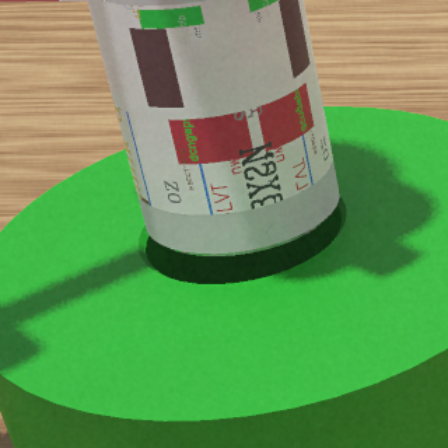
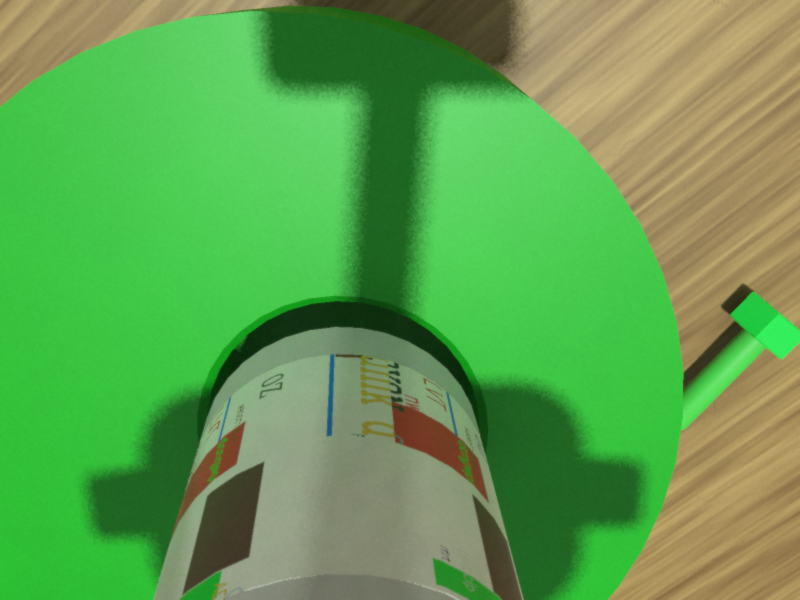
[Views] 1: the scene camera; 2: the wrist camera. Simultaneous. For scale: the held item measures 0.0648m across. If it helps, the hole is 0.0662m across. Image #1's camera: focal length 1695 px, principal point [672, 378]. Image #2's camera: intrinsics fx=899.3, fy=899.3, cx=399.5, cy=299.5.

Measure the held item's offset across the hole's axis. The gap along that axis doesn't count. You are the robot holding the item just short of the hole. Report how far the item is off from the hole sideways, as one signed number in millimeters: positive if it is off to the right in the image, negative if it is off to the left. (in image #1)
+1.5 mm

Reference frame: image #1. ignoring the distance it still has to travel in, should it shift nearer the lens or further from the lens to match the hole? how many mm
nearer the lens, 0.9 mm

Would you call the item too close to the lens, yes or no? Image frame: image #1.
No

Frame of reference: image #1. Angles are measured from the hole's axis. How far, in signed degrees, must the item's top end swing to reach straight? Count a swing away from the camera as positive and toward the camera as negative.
-4°
